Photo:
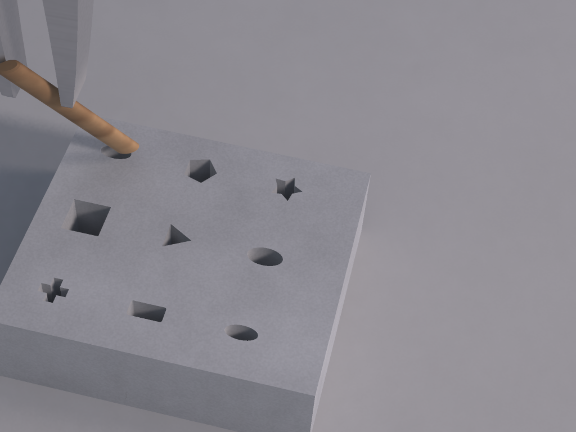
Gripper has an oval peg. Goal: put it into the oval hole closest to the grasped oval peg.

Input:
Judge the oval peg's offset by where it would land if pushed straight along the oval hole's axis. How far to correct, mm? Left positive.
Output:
4.2 mm
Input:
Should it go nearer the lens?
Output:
No
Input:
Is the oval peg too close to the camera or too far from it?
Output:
Too close
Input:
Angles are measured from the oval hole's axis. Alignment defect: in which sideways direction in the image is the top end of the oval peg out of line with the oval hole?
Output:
Left
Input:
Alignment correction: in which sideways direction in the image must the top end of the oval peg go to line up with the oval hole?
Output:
Right
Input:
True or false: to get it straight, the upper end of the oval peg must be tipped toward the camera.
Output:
False
